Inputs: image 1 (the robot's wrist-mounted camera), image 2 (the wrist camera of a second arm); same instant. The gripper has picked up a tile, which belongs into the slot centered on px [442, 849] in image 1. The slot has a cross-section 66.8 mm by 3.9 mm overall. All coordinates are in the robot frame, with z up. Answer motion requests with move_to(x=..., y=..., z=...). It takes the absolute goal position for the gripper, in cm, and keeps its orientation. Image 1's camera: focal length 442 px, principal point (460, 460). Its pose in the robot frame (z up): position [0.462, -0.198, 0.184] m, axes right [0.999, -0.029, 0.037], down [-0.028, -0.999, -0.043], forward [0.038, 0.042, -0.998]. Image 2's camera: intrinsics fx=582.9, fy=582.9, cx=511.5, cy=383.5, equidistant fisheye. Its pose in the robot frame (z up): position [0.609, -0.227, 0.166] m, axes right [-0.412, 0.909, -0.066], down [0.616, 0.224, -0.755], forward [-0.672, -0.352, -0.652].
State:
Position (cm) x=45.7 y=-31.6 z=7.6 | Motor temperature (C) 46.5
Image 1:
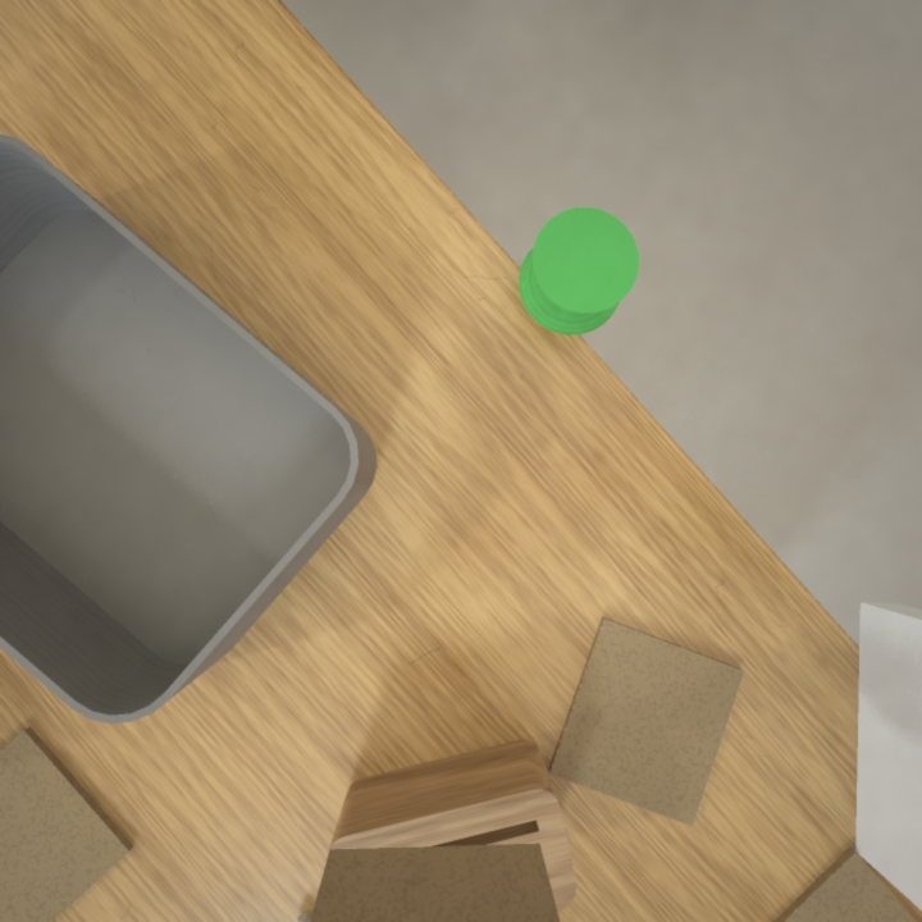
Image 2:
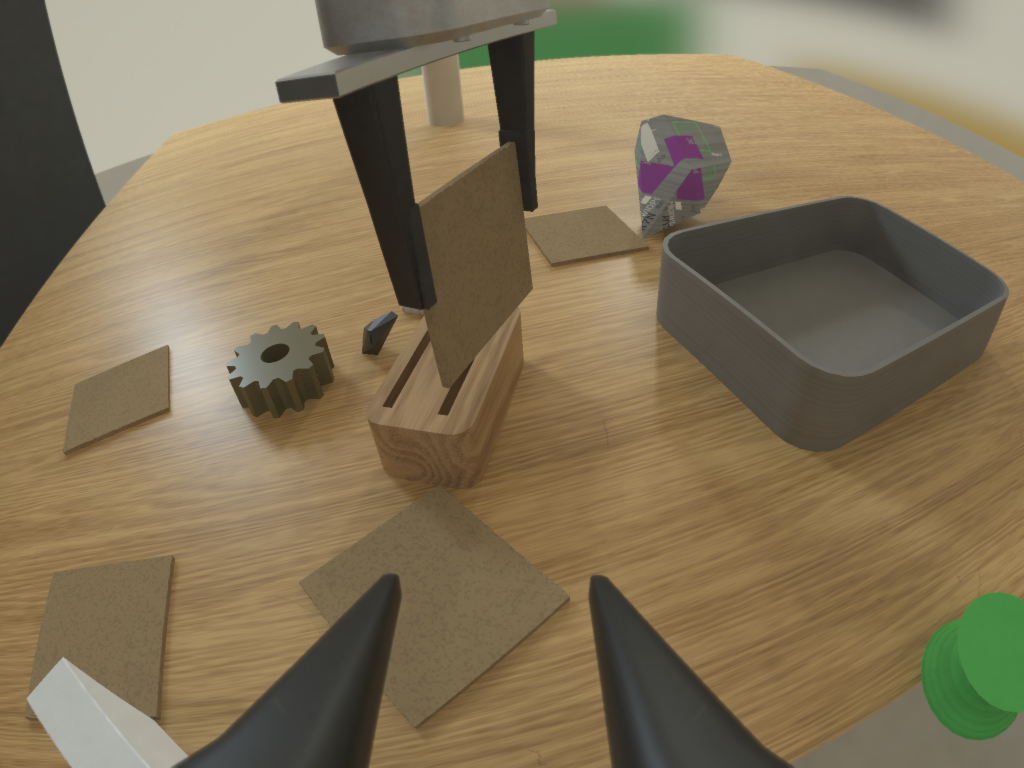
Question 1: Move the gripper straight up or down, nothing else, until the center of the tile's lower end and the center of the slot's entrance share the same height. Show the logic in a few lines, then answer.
Now at x=45.7 y=-31.6 z=7.6
Move by x=0.0 y=0.0 z=-1.2
x: 45.7 + 0.0 = 45.7
y: -31.6 + 0.0 = -31.6
z: 7.6 - 1.2 = 6.4
Answer: move_to(x=45.7, y=-31.6, z=6.4)
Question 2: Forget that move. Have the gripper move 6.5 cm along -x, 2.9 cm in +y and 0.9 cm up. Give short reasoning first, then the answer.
Now at x=45.7 y=-31.6 z=7.6
Move by x=-6.5 y=2.9 z=0.9
x: 45.7 - 6.5 = 39.2
y: -31.6 + 2.9 = -28.7
z: 7.6 + 0.9 = 8.5
Answer: move_to(x=39.2, y=-28.7, z=8.5)
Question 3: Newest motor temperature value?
46.5 C
